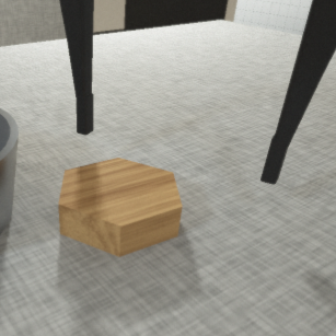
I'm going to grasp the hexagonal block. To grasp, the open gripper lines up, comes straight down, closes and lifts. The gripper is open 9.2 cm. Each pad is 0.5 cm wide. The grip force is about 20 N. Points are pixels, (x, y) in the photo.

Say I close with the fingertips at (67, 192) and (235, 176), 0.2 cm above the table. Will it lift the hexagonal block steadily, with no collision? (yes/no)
no
